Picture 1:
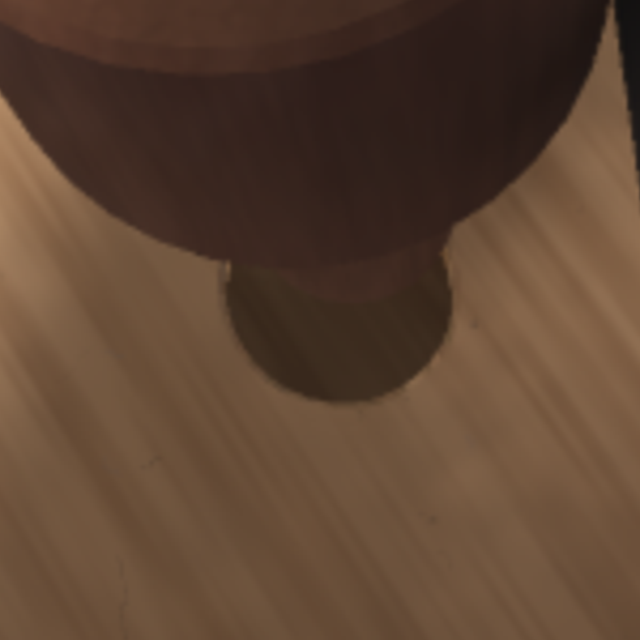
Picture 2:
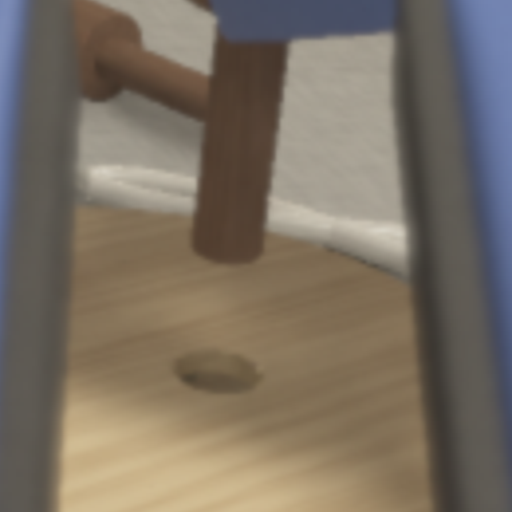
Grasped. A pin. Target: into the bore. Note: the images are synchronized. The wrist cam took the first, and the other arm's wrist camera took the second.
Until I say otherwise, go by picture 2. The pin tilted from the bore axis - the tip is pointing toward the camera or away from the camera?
away

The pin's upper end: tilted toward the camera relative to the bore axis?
yes

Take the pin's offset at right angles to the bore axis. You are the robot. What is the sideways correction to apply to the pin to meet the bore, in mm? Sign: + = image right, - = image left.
+1 mm

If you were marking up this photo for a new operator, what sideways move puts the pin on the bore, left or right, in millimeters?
Right, 1 mm

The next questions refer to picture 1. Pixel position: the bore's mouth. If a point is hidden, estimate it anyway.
x=339, y=284

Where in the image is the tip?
x=349, y=194

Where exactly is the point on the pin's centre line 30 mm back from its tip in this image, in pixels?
x=302, y=6

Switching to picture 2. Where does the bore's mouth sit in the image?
x=217, y=371

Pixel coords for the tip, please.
x=226, y=247

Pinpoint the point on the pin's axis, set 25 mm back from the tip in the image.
x=247, y=74

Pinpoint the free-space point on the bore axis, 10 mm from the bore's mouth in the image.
x=225, y=304

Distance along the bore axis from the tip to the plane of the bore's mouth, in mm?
18 mm

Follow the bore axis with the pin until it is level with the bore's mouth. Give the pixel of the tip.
x=212, y=369

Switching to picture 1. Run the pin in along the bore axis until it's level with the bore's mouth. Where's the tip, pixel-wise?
x=344, y=272

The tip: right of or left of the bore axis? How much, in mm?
0 mm

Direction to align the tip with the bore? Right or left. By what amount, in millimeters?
0 mm
